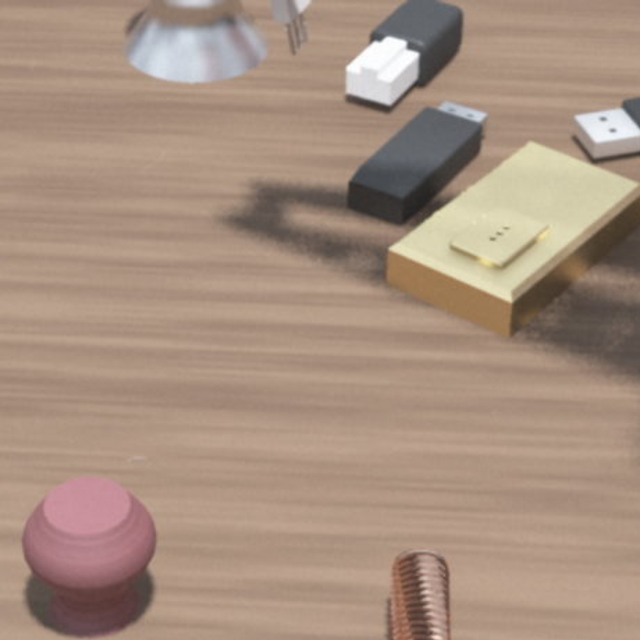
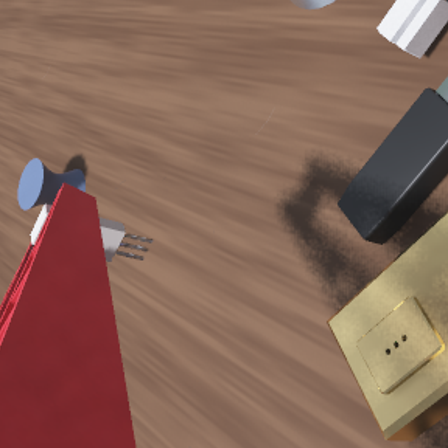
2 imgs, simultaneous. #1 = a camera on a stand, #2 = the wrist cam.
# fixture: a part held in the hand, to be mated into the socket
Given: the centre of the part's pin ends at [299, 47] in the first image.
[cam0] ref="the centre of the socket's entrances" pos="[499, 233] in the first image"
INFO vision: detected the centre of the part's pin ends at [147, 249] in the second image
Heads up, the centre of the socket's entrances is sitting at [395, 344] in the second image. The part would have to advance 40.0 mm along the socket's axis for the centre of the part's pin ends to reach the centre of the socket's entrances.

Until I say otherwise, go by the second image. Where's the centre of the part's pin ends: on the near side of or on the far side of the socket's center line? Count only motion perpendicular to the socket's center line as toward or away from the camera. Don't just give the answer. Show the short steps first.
The second image: tip at [147, 249], socket at [395, 344]
The first image: tip at [299, 47], socket at [499, 233]
Let g be the gap along the axis, d the offset away from the second image's camera, and s the offset downward in the second image
s ≈ -11.0 mm
In the second image it looks 55.7 mm out along the axis: 0.61 g + 0.79 d + 0.04 s = 55.7
In the first image it looks 33.0 mm out along the axis: 0.83 g - 0.15 d - 0.53 s = 33.0
Solving: g = 40.0 mm, d = 40.2 mm
=> far side
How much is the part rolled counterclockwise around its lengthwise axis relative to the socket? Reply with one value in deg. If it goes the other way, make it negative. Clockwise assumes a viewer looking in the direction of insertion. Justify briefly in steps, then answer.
Across its tip, its midline runs from [142, 260] to [152, 239]
Matched to the socket, that would run from [141, 258] to [153, 241]
So it's rolled about 11° counterclockwise
=> +11
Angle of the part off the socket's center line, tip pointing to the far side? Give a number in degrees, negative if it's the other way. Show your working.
If it were straight, the part would be seen about 56° from end-on
It's seen about 66° from end-on
Its rear end leans 66 - 56 = 10° to the far side, so its tip points to the near side
=> -10
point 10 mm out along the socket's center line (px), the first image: [503, 192]
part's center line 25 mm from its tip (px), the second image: [45, 226]
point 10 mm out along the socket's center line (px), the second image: [365, 340]
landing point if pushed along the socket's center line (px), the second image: [272, 274]
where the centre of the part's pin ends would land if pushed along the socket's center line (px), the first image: [297, 219]
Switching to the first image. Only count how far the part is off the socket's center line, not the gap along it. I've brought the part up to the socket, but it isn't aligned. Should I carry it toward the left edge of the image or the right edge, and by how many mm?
The right edge, 41.5 mm
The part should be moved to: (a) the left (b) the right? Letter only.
b
